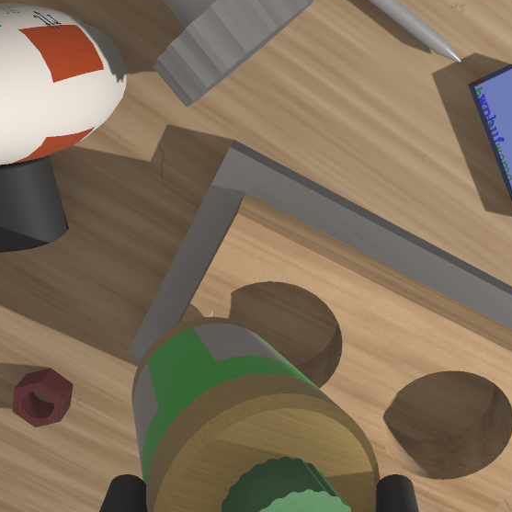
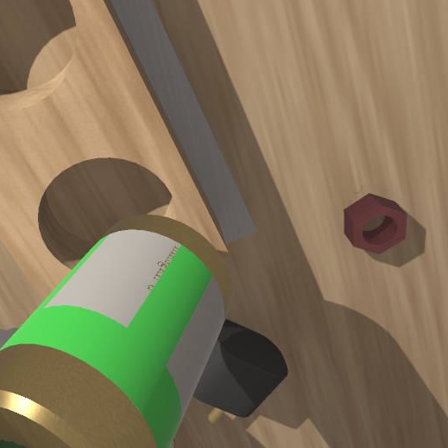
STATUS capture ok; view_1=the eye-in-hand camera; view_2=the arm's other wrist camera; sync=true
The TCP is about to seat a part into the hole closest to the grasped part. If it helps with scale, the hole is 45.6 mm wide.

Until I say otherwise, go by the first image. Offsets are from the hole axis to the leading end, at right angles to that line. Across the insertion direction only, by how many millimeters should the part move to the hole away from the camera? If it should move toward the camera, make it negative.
-7 mm
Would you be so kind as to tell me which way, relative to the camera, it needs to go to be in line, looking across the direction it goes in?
Toward the camera
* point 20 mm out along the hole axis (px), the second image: x=105, y=256
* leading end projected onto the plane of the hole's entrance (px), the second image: x=159, y=242
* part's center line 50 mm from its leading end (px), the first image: x=246, y=459
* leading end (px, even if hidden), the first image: x=206, y=386
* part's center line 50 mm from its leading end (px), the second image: x=85, y=394
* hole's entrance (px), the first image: x=272, y=345
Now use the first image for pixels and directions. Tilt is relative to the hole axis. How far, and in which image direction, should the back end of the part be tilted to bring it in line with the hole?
16° to the left
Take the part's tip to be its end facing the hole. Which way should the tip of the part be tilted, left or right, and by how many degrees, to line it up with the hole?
Right, 16 degrees
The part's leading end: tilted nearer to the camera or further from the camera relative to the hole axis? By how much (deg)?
further, 20 degrees
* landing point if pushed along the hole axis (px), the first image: x=215, y=354
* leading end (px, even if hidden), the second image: x=164, y=274
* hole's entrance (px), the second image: x=107, y=221
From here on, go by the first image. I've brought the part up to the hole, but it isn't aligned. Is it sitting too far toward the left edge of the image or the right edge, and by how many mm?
The left edge, 18 mm
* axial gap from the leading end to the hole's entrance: 18 mm
